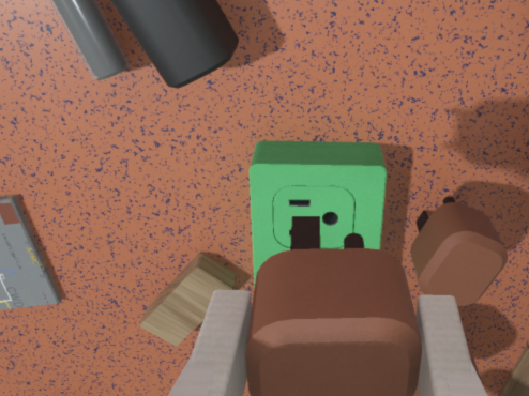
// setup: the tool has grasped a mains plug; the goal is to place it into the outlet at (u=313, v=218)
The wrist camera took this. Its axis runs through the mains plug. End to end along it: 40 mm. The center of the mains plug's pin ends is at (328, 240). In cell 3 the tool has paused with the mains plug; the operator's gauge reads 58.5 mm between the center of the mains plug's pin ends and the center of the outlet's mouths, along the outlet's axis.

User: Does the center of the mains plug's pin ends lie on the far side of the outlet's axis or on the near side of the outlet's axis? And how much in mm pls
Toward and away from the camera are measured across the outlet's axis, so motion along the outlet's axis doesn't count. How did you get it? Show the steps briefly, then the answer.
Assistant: Tip at (328, 240), outlet at (313, 218)
Gap along the axis ≈ 58.5 mm
Pushed straight in, it lands at (326, 137)
Its miss has a component of 80.9 px to the near side
Scale that way ≈ 2.54 px/mm
Offset = 80.9 / 2.54 = 31.9 mm
Answer: 31.9 mm to the near side
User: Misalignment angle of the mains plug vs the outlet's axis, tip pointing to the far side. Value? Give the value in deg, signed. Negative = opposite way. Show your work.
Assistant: Tip at (328, 240)
30 mm back along its center line: (332, 338)
If it were straight, that would be at (330, 335)
The difference has a component of 3.8 px to the far side
At about 4.03 px/mm, that's 3.8 / 4.03 = 0.9 mm
Its rear end leans asin(0.9 / 30) = 2° that way, so its tip points to the near side
Answer: -2
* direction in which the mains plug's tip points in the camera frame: [-0.05, -0.48, 0.88]
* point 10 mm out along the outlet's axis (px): (313, 234)
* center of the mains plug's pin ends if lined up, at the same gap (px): (311, 341)
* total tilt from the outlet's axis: 2°
